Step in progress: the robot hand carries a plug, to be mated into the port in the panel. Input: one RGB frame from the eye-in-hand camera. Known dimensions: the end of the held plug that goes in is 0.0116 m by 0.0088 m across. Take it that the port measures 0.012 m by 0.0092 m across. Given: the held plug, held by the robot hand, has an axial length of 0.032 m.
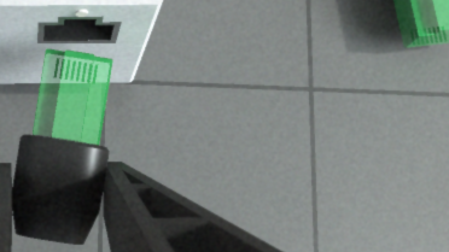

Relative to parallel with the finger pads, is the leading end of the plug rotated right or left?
right
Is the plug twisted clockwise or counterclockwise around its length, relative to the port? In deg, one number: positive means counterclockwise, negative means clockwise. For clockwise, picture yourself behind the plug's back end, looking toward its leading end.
0
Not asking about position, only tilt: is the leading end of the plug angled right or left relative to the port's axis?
right
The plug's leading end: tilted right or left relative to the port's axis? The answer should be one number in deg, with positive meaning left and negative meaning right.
-11
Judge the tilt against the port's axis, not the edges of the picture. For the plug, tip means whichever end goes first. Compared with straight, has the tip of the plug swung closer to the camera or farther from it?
closer
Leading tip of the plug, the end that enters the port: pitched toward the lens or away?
Toward the lens
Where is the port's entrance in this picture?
[78, 32]
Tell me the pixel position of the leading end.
[78, 56]
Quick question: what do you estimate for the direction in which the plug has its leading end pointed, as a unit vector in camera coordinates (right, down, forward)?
[0.16, -0.99, -0.05]
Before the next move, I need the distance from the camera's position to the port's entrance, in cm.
14.7 cm
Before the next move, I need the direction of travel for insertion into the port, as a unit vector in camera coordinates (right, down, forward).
[-0.01, -0.98, 0.20]
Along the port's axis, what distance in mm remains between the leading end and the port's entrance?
4 mm
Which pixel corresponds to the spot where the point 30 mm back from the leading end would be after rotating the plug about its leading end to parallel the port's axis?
[83, 225]
